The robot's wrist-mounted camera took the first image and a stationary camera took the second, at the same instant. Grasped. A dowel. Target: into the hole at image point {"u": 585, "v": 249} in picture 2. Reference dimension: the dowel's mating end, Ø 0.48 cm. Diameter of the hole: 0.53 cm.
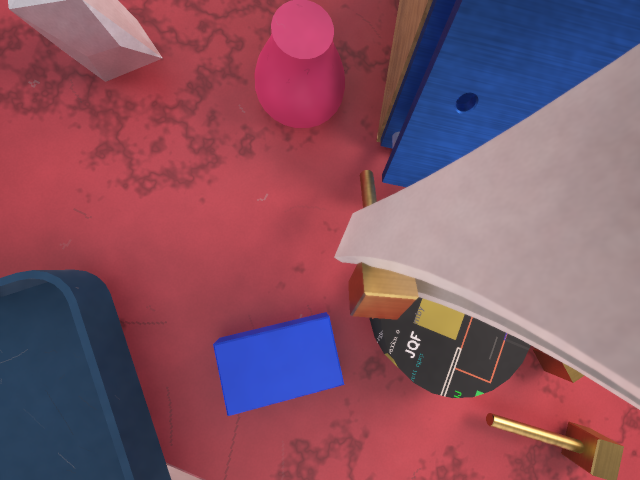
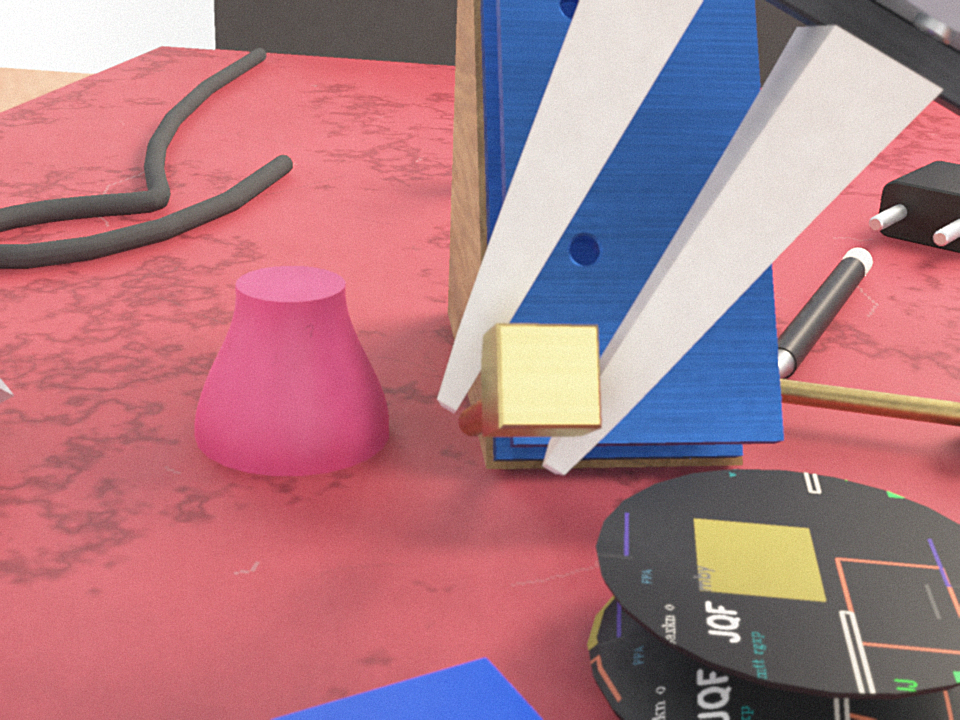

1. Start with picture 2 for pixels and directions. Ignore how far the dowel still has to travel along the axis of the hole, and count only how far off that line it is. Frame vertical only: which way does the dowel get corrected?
Toward the top
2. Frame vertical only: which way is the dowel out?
Toward the bottom
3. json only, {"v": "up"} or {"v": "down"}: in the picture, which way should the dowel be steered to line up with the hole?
{"v": "up"}
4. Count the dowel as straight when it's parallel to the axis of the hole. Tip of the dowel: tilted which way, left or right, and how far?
5.2° to the left
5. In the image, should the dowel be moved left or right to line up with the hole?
Right
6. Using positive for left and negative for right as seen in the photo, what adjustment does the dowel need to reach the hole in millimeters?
-20 mm
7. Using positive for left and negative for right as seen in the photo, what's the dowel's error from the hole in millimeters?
+20 mm
